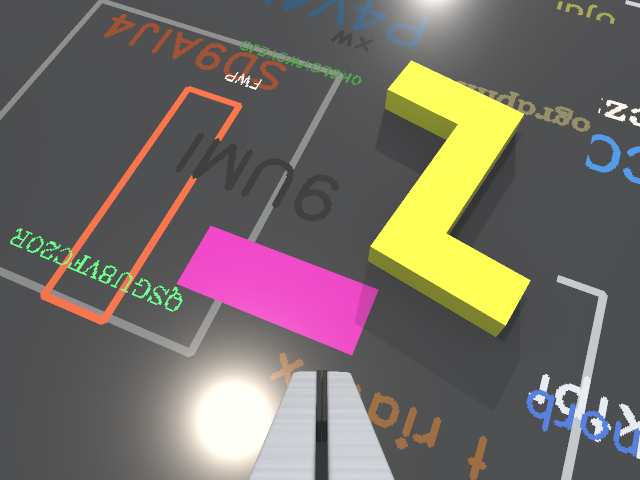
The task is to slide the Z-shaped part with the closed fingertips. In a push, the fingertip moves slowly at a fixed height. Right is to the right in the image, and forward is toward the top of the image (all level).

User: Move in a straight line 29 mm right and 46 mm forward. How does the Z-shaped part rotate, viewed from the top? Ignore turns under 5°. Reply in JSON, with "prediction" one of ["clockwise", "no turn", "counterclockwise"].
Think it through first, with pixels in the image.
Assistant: The push goes from (321, 379) to (412, 237).
In the image, it goes mostly up.
The center of mass is at (449, 184).
The push's line passes through the center of mass.
Pushing up, through the center of mass, slides it with almost no turn.
Answer: {"prediction": "no turn"}
